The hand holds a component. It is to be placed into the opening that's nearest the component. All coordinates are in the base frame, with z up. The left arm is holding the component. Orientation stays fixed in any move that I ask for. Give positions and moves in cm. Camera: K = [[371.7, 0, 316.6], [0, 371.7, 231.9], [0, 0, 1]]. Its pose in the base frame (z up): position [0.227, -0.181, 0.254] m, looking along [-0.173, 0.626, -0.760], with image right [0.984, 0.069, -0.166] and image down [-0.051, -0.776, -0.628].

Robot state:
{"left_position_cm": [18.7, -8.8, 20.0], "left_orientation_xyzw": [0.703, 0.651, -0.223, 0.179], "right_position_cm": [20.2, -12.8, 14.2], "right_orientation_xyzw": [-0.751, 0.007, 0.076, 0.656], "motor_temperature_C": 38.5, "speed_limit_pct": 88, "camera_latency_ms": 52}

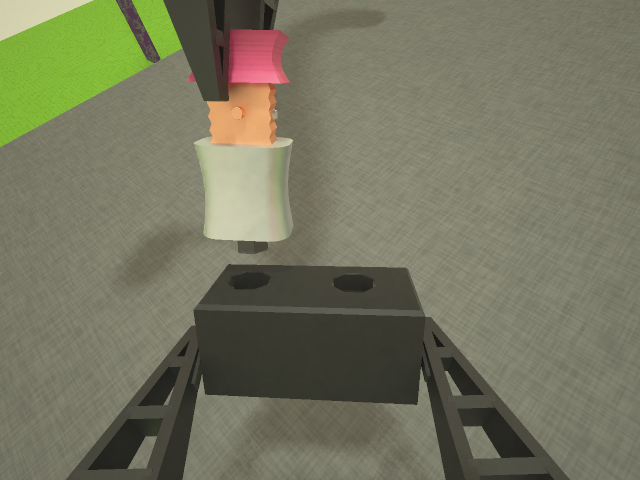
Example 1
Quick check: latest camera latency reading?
52 ms

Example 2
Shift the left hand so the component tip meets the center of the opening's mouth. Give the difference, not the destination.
[0.0, -1.0, -0.6]

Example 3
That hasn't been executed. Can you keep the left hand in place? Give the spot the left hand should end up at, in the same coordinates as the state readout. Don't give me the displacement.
[18.7, -8.8, 20.0]
